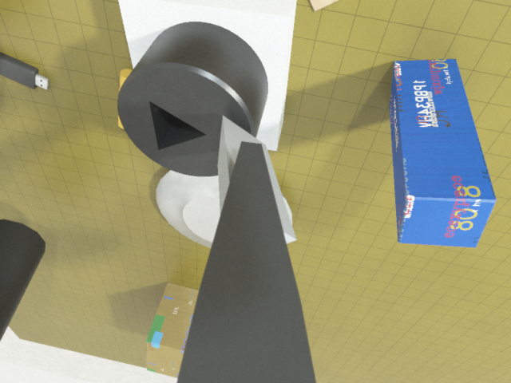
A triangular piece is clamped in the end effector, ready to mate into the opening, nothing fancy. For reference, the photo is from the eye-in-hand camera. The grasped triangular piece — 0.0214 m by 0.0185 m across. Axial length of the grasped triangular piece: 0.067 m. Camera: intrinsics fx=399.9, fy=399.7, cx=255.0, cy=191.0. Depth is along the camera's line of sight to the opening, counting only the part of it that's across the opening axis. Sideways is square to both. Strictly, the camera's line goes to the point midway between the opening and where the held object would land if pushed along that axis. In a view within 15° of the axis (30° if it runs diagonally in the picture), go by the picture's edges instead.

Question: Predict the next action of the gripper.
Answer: Tilt the triangular piece's tail end 8° left and 24° away from the camera, pivoting on its tip. Turn it 5° counterclockwise, as seen from its tail end. Move the triangular piece 25.7 mm left and 12.2 mm away from the camera. Then slide it straight in.
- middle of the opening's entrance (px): (171, 129)
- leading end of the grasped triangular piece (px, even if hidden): (235, 141)
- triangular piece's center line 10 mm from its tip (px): (236, 151)
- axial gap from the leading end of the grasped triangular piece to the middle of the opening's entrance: 4.0 mm
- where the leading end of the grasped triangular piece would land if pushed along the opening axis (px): (237, 135)
